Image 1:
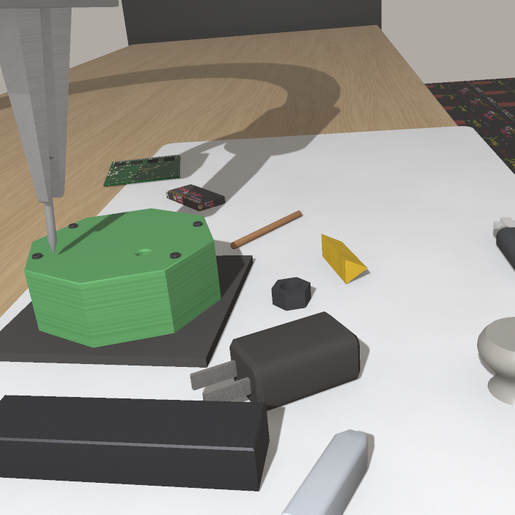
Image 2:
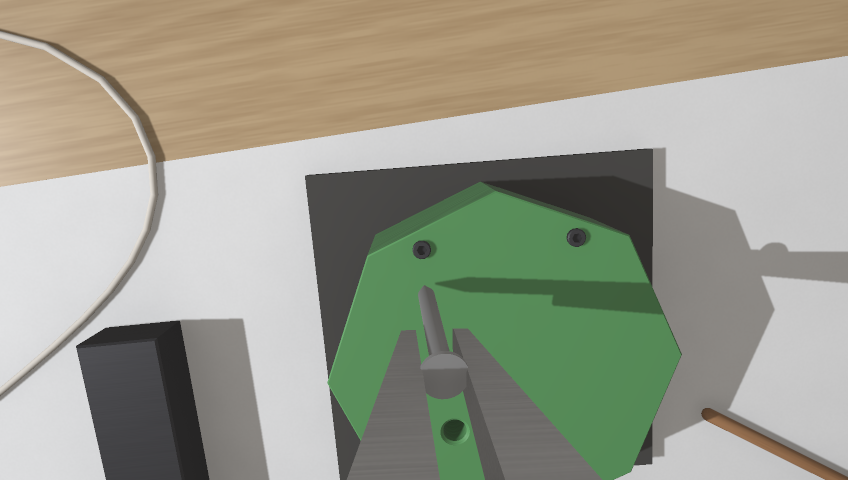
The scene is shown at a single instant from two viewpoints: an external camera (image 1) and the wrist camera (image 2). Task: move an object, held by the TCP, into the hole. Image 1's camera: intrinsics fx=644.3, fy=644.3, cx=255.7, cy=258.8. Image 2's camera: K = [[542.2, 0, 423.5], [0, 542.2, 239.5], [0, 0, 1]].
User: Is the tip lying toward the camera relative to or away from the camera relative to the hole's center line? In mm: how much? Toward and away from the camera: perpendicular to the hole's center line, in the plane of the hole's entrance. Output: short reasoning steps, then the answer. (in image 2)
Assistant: Image 2: tip at (424, 286), hole at (455, 431)
Image 1: tip at (53, 252), hole at (143, 252)
Let g be the gap along the axis, d the offset away from image 2's camera, and s the offset to the right in image 2
s ≈ -3.0 mm
In image 2 it looks -33.1 mm out along the axis: 0.5 g + 0.86 d + 0.02 s = -33.1
In image 1 it looks 6.1 mm out along the axis: 0.93 g - 0.13 d + 0.35 s = 6.1
Solving: g = 2.1 mm, d = -39.7 mm
Answer: Toward, 39.7 mm
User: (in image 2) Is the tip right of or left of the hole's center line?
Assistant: Left
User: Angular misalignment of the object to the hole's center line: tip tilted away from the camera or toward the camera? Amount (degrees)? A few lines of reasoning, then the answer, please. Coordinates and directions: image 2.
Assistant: If it were straight, the object would be seen about 15° from end-on
It's seen about 21° from end-on
Its tail end leans 21 - 15 = 6° away from the camera, so its tip points toward the camera
Answer: Toward, 6 degrees
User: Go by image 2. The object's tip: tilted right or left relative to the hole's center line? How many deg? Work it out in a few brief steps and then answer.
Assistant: Tip at (424, 286)
30 mm back along its center line: (436, 343)
If it were straight, that would be at (428, 329)
The difference has a component of 7.2 px right
At about 5.46 px/mm, that's 7.2 / 5.46 = 1.3 mm
Its tail end leans asin(1.3 / 30) = 2° that way, so its tip points left
Answer: Left, 2 degrees
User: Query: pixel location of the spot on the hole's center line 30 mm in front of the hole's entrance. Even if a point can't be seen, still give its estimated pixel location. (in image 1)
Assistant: (131, 186)
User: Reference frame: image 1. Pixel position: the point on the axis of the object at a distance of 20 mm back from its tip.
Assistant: (49, 209)
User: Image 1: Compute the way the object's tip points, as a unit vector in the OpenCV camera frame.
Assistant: [-0.01, 0.93, 0.37]
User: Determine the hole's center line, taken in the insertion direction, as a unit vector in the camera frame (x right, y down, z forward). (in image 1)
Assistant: [0.08, 0.91, 0.40]
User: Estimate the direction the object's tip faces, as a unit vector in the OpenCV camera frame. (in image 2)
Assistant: [-0.08, -0.27, 0.96]
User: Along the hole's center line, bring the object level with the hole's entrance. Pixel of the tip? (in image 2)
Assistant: (424, 283)
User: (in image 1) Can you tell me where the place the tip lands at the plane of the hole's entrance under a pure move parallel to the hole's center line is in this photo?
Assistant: (54, 257)
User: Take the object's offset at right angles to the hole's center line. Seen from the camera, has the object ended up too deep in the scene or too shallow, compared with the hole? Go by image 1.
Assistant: Too deep
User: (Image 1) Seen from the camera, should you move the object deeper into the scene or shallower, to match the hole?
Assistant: Shallower
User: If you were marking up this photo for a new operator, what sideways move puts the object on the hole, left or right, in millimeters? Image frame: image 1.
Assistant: Right, 37.3 mm
